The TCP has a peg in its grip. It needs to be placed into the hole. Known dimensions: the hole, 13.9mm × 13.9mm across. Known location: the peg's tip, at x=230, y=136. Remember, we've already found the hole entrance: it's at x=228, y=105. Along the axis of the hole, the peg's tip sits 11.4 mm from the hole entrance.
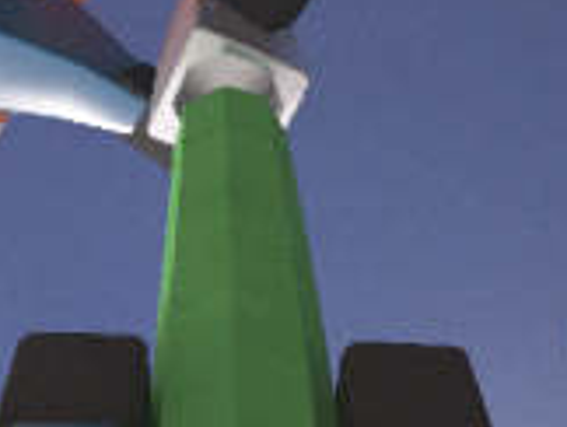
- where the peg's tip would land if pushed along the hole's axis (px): x=228, y=105
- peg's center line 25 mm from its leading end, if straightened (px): x=234, y=227
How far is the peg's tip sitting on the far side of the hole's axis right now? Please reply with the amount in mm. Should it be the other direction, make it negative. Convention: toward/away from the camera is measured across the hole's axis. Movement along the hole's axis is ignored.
0.0
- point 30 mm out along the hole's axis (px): x=233, y=199
